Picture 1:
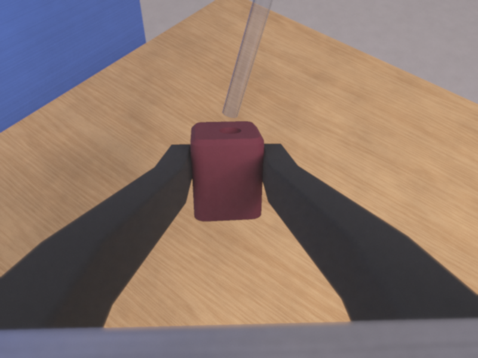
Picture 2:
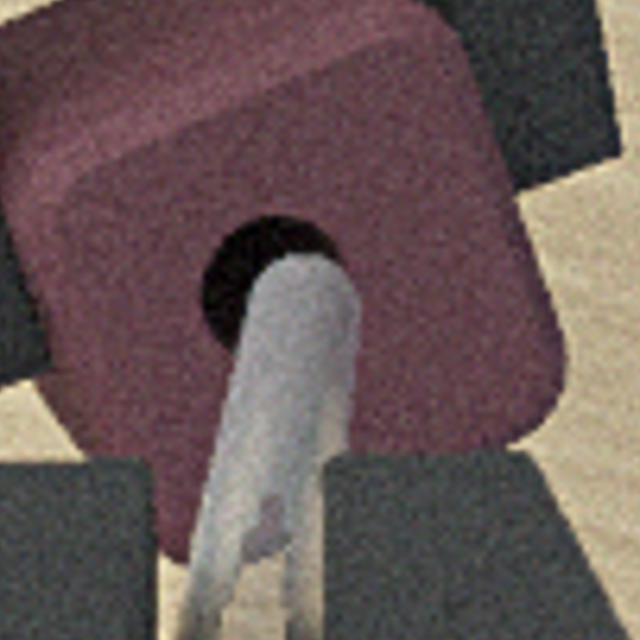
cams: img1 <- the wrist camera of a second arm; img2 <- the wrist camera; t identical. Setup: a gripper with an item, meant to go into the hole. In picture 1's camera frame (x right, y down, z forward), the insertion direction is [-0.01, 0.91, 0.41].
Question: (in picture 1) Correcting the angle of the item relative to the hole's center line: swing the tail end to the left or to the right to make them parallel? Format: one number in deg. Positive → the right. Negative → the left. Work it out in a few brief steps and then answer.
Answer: Leading end at (229, 114)
30 mm back along its center line: (251, 40)
If it were straight, that would be at (229, 35)
The difference has a component of 21.5 px to the right
At about 2.68 px/mm, that's 21.5 / 2.68 = 8.0 mm
Its tail end leans asin(8.0 / 30) = 15° that way, so its leading end points to the left
Final answer: -15
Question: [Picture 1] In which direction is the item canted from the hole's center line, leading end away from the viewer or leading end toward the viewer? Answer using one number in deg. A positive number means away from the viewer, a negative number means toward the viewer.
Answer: 7
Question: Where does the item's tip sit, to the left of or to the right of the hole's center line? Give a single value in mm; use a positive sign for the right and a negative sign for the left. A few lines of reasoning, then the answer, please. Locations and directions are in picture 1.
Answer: Leading end at (229, 114), hole at (230, 130)
Gap along the axis ≈ 7.0 mm
Pushed straight in, it lands at (229, 130)
Its miss has a component of 0.4 px to the left
Scale that way ≈ 2.38 px/mm
Offset = 0.4 / 2.38 = 0.2 mm
Final answer: -0.2
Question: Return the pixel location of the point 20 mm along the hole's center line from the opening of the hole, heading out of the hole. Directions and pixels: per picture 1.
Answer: (230, 81)
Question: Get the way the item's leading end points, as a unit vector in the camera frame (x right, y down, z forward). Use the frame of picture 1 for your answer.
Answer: [-0.28, 0.82, 0.50]
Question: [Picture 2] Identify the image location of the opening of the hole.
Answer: (274, 290)
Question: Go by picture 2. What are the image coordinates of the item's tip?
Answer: (304, 310)
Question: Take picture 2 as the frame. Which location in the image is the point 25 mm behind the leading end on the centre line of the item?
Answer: (289, 405)
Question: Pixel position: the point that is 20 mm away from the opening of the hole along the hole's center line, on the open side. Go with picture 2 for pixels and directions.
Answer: (363, 373)
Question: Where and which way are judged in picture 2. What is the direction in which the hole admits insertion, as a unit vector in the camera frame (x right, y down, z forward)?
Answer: [-0.25, -0.37, 0.90]
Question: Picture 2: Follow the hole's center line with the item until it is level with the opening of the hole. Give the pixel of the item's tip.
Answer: (274, 283)
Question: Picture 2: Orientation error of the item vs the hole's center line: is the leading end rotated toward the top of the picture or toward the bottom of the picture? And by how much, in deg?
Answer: 2° down
